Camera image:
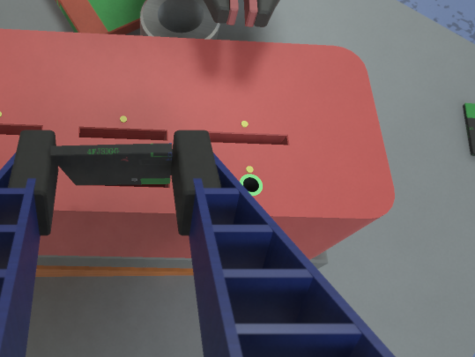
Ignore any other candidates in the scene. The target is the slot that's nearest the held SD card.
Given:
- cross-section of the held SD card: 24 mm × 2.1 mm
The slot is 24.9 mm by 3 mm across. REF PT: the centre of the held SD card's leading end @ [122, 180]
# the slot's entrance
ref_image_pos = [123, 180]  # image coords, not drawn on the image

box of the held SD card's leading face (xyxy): [76, 175, 170, 185]
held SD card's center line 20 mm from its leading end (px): [115, 163]
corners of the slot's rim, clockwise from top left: [78, 174], [168, 177], [169, 187], [77, 184]
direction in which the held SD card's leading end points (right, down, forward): [0.09, 0.20, 0.98]
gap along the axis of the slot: 0.0088 m
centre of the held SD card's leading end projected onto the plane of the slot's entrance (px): [119, 193]
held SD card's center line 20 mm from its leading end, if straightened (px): [130, 145]
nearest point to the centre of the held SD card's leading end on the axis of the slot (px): [126, 167]
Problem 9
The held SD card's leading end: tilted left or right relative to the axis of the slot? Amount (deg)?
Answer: 6.7° right
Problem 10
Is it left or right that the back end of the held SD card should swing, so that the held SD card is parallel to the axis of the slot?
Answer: right
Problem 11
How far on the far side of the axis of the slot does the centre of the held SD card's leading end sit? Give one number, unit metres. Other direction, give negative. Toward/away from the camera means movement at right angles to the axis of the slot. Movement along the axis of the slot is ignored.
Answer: -0.0040
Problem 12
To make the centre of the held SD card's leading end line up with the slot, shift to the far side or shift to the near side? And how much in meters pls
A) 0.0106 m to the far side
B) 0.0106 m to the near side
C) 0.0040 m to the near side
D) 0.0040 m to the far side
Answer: D
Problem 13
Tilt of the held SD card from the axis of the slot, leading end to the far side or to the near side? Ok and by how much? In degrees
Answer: 14.0° to the far side
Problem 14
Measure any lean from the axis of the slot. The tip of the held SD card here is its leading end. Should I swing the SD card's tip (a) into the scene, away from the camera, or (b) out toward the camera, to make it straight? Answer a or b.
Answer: b
